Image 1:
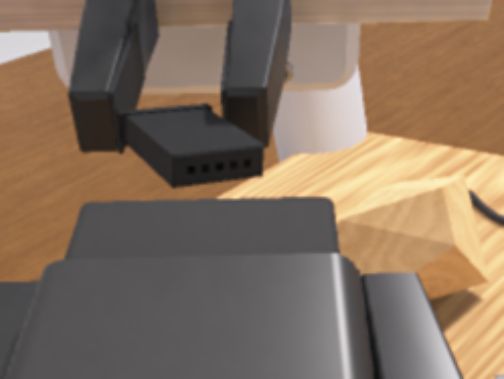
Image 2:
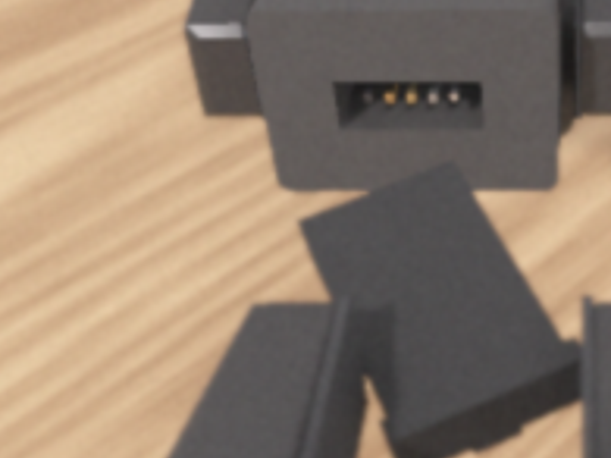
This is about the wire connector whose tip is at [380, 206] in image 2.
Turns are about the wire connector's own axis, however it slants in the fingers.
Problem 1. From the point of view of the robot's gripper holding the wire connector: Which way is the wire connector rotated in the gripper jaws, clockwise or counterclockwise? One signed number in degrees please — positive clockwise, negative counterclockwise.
-4

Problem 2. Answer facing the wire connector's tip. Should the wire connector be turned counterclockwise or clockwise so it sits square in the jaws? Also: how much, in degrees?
counterclockwise, 4 degrees

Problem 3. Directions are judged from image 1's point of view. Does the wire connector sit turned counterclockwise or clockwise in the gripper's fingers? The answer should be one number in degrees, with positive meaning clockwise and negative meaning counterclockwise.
4
